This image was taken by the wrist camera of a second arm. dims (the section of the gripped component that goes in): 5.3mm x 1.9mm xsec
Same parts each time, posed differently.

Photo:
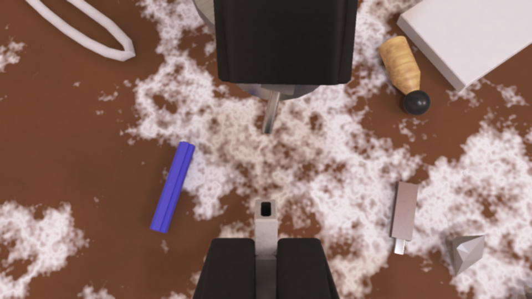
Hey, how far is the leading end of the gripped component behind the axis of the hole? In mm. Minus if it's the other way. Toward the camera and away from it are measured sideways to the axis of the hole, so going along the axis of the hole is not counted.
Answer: 0
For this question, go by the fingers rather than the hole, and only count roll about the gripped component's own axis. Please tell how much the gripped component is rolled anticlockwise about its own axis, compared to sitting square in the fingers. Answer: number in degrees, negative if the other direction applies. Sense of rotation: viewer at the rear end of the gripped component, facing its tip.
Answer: 3
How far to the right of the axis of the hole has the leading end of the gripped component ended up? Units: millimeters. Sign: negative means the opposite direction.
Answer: 0
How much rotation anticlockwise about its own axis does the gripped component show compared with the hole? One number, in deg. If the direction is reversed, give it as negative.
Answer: -1
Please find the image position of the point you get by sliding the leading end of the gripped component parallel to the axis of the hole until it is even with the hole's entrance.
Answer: (266, 208)

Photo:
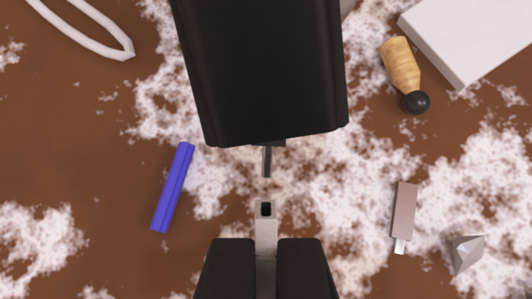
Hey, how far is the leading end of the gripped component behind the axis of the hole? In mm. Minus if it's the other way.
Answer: -3
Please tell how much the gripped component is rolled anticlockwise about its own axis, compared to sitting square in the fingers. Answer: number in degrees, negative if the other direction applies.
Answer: 0
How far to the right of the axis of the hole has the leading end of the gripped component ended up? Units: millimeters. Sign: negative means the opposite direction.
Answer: 0
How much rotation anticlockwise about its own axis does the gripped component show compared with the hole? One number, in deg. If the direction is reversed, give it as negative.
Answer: 0
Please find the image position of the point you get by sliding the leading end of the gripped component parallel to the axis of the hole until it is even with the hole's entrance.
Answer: (266, 218)
